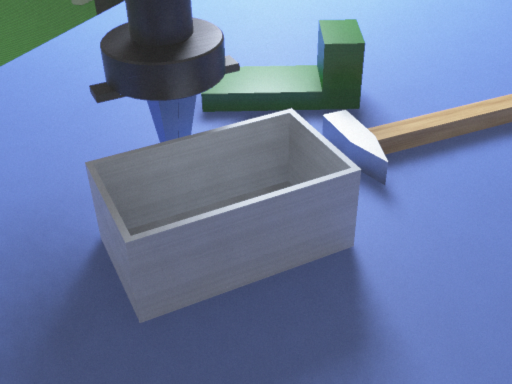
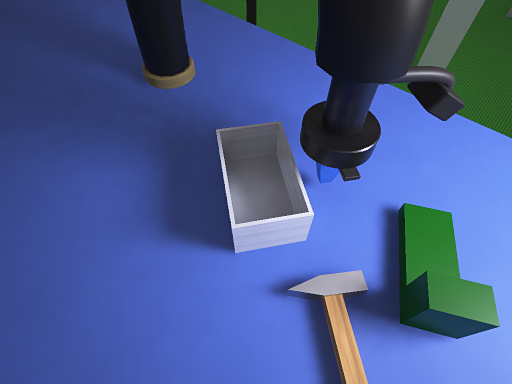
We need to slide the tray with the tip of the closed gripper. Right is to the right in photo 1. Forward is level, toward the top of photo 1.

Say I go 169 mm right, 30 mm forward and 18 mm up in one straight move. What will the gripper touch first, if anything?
Nothing
